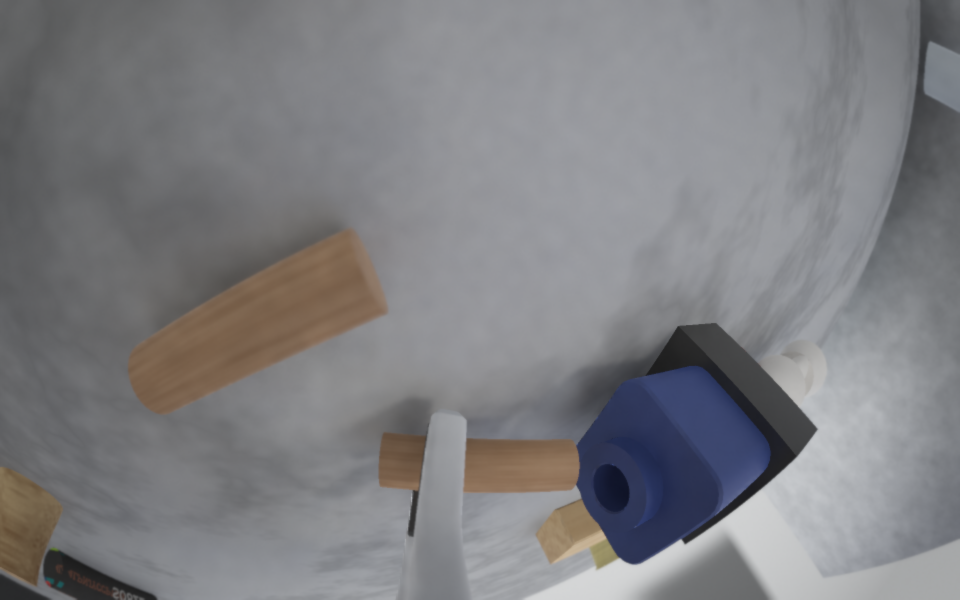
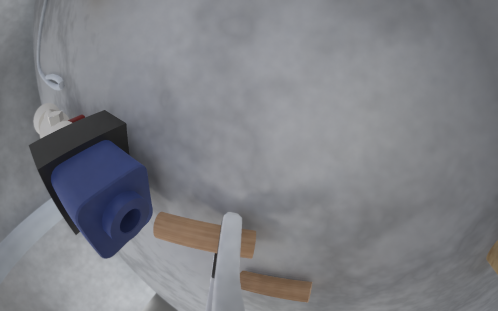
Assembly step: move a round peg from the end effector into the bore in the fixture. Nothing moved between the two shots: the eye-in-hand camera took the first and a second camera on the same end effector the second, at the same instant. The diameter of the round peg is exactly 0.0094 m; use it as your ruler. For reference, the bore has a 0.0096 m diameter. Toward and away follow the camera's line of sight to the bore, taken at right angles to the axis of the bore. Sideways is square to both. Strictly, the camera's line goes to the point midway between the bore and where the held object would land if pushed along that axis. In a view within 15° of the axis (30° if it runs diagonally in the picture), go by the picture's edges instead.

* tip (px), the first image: (568, 464)
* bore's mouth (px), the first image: (609, 488)
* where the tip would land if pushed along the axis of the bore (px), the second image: (144, 213)
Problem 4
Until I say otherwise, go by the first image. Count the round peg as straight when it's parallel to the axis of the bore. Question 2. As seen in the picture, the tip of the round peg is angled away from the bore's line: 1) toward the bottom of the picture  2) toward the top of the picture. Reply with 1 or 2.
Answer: 1
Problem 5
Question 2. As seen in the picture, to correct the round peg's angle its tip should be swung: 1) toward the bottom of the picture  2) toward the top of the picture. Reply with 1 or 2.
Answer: 2
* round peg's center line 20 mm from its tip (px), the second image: (217, 238)
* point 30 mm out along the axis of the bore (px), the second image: (208, 276)
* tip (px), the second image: (159, 224)
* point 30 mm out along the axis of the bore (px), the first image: (454, 538)
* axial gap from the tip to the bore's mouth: 7.0 mm
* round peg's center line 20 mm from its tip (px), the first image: (453, 464)
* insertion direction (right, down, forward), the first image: [0.90, 0.01, 0.43]
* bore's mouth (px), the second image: (131, 221)
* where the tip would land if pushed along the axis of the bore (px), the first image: (597, 455)
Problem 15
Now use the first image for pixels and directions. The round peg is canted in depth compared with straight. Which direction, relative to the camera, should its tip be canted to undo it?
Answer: Away from the camera
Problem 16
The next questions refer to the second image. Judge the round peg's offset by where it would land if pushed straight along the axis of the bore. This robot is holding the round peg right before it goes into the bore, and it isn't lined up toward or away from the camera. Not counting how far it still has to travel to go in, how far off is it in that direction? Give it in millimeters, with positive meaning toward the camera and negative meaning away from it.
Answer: -4.3 mm
